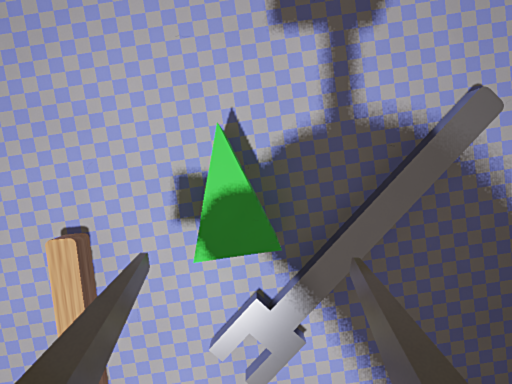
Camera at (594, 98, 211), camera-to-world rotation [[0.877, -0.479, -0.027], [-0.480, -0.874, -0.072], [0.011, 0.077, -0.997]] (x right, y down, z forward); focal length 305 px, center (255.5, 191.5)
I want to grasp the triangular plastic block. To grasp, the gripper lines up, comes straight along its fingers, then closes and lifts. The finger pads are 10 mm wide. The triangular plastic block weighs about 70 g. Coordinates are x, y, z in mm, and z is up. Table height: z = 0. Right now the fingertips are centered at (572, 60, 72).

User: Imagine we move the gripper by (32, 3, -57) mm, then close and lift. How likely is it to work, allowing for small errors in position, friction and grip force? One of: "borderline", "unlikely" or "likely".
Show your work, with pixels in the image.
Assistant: Open fingertips: (220, 206) and (364, 209)
Their height above the table: 14 mm
Way in: a finger hits the triangular plastic block at (215, 233).
Answer: unlikely

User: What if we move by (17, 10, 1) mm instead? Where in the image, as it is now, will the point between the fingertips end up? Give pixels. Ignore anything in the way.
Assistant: (272, 225)

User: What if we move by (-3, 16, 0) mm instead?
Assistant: (226, 235)

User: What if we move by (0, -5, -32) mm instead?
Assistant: (254, 251)

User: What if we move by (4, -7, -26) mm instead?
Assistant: (262, 255)

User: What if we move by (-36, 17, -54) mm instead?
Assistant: (189, 240)

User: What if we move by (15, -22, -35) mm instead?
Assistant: (291, 263)

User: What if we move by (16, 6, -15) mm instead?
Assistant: (271, 228)

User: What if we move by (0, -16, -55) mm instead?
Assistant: (263, 257)
